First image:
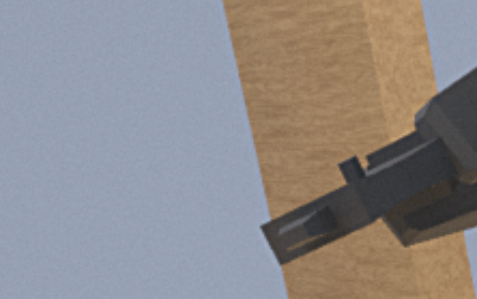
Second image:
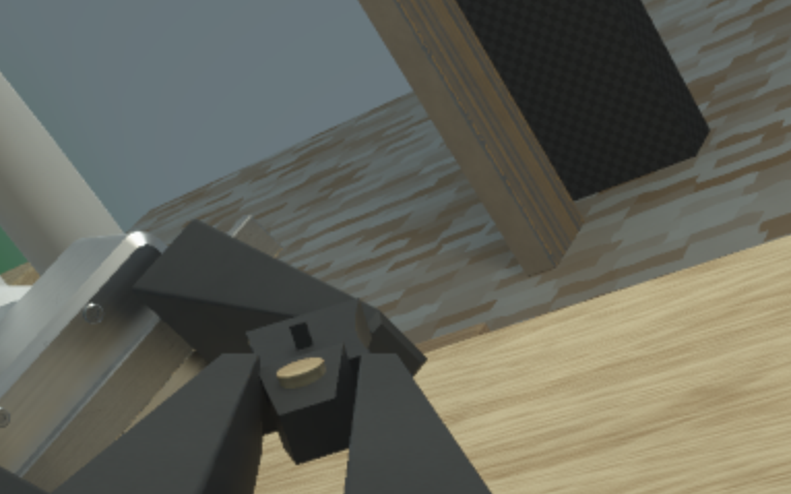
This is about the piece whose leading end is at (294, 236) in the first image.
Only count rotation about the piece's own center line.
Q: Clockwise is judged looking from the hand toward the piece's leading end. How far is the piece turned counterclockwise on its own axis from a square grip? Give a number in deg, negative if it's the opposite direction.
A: 16.7
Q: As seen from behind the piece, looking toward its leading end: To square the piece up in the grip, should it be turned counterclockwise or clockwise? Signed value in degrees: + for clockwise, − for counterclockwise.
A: 16.7
